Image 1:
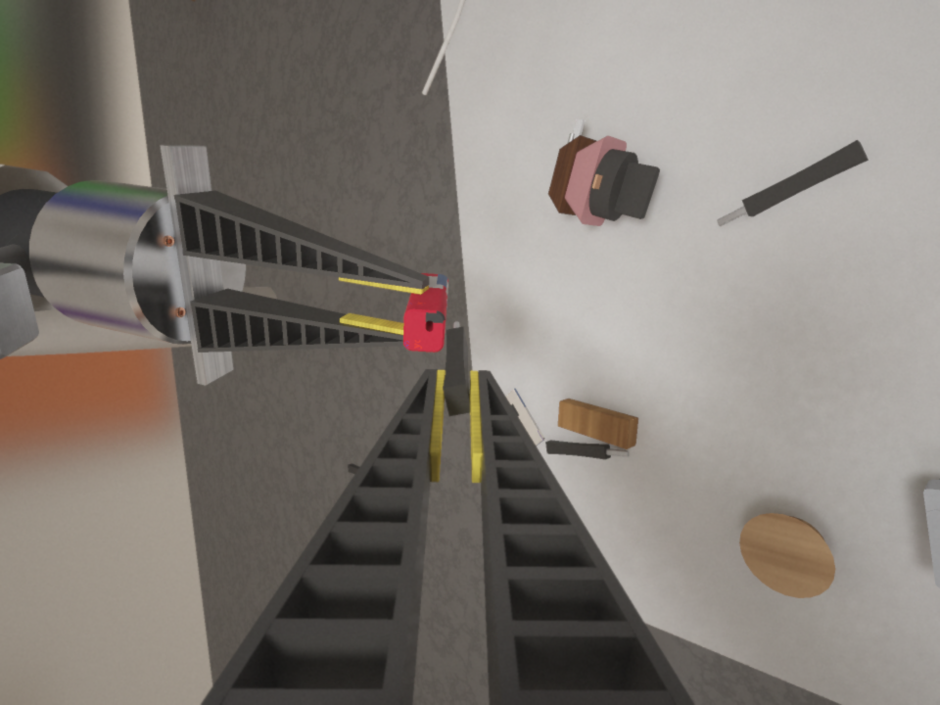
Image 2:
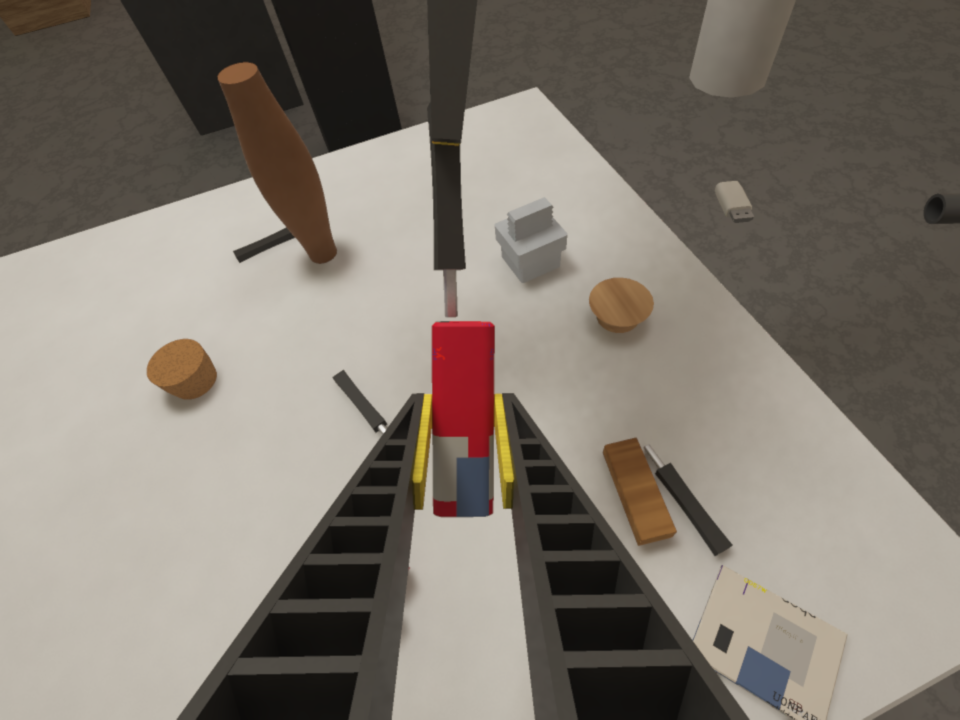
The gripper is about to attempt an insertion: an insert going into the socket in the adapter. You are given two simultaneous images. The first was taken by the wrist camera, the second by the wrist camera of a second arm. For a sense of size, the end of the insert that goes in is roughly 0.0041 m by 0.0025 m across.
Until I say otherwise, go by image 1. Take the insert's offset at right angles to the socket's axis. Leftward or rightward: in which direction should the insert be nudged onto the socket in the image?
Leftward
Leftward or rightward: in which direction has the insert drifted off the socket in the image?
Rightward
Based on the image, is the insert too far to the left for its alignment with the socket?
No
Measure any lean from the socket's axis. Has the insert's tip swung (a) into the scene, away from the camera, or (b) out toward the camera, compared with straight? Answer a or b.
a
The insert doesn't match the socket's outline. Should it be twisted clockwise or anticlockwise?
clockwise
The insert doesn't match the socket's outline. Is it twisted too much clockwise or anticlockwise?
anticlockwise
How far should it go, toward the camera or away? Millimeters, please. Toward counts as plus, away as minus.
-1 mm
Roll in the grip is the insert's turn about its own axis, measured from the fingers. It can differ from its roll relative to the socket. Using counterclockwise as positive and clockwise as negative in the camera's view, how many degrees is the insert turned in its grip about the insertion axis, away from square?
+13°
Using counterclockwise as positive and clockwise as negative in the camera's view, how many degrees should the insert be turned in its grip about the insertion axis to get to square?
-13°
